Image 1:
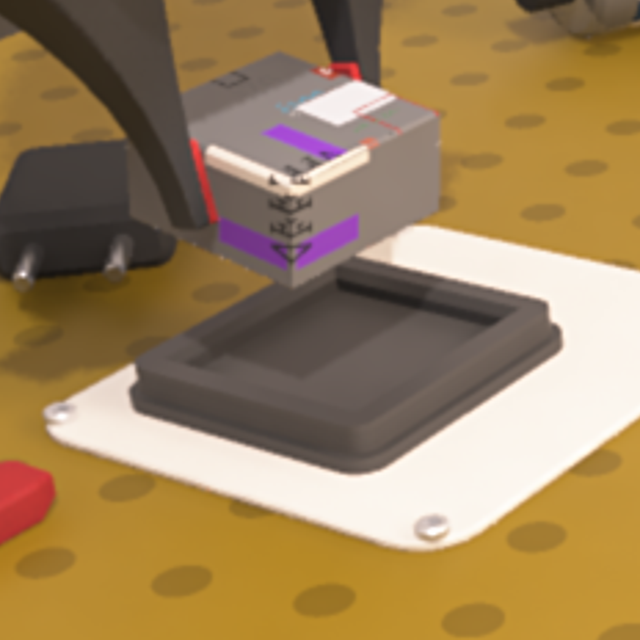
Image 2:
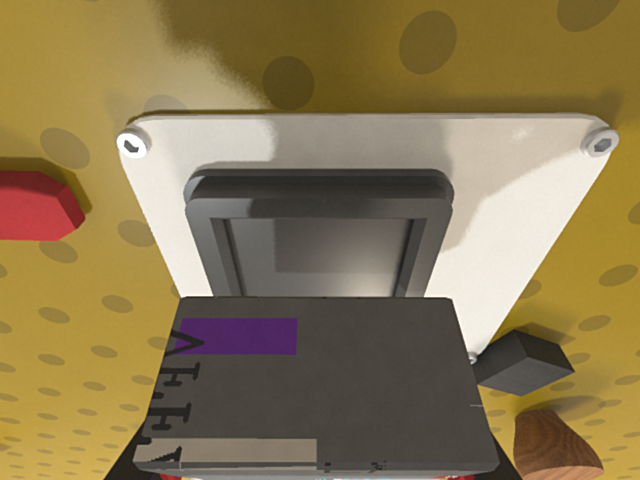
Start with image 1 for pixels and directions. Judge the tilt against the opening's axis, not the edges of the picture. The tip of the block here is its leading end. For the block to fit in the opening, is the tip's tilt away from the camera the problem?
Yes

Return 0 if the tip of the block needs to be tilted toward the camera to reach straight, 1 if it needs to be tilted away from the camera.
0

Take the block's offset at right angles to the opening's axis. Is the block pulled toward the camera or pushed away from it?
pushed

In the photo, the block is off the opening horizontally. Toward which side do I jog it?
The right side

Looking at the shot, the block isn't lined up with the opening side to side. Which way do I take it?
Right

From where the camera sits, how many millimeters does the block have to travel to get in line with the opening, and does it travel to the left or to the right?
7.4 mm, to the right

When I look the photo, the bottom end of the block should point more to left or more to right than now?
right
